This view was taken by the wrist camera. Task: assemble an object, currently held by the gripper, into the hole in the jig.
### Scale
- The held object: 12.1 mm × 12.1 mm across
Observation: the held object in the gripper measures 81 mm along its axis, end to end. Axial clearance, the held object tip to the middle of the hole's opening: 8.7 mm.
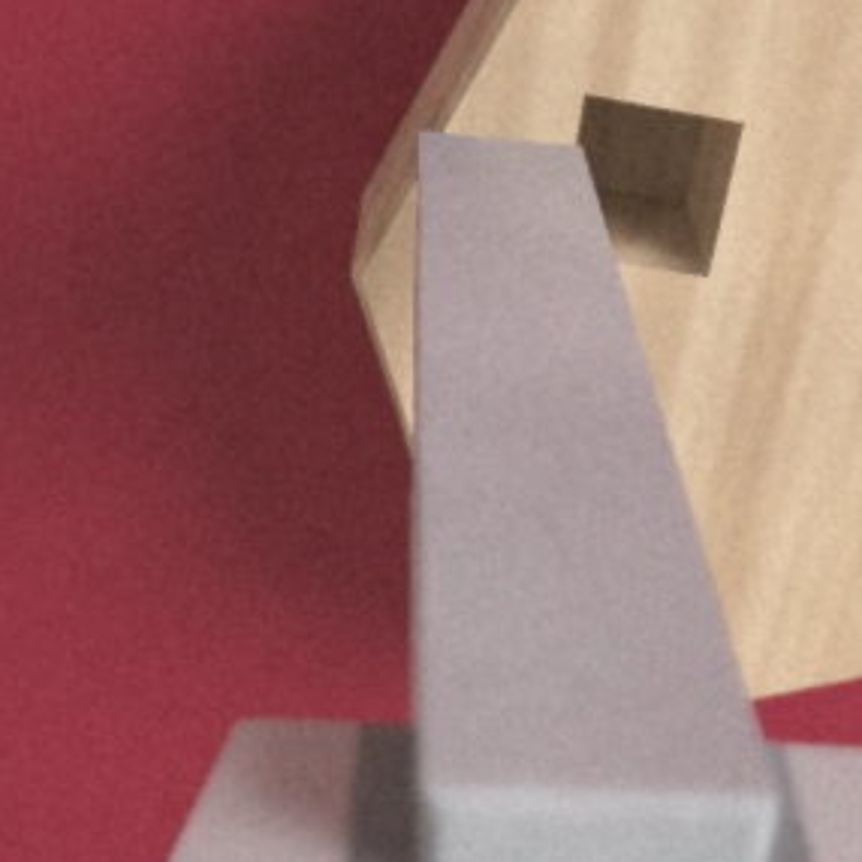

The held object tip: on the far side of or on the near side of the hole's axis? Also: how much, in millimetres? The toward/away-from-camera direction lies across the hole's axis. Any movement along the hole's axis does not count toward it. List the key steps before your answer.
Tip at (495, 217), hole at (649, 189)
Gap along the axis ≈ 8.7 mm
Pushed straight in, it lands at (494, 177)
Its miss has a component of 32.0 px to the near side
Scale that way ≈ 12.21 px/mm
Offset = 32.0 / 12.21 = 2.6 mm
So: Near side, 2.6 mm

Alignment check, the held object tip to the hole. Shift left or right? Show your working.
Tip at (495, 217), hole at (649, 189)
Gap along the axis ≈ 8.7 mm
Pushed straight in, it lands at (494, 177)
Its miss has a component of 151.8 px left
Scale that way ≈ 12.17 px/mm
Offset = 151.8 / 12.17 = 12.5 mm
So: Right

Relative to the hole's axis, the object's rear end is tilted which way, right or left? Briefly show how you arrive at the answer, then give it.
Tip at (495, 217)
50 mm back along its center line: (534, 521)
If it were straight, that would be at (503, 568)
The difference has a component of 38.4 px right
At about 19.2 px/mm, that's 38.4 / 19.2 = 2.0 mm
Its rear end leans asin(2.0 / 50) = 2° that way, so its tip points left
So: Right

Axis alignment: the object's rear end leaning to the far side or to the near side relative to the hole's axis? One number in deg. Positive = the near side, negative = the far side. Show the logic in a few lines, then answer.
If it were straight, the object would be seen about 20° from end-on
It's seen about 17° from end-on
Its rear end leans 20 - 17 = 3° to the near side, so its tip points to the far side
So: 3

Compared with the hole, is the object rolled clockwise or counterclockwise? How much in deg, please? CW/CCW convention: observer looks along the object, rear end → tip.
Counterclockwise, 4 deg

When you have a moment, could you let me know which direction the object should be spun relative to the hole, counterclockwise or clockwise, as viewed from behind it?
Clockwise

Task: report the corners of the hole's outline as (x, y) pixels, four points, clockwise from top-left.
(584, 93), (744, 122), (708, 277), (557, 253)

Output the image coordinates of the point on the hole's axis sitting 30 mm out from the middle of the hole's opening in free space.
(686, 346)

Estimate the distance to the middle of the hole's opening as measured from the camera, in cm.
13.7 cm

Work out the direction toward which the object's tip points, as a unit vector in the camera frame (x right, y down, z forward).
[-0.12, -0.59, 0.80]

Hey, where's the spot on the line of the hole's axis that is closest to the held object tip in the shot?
(658, 229)
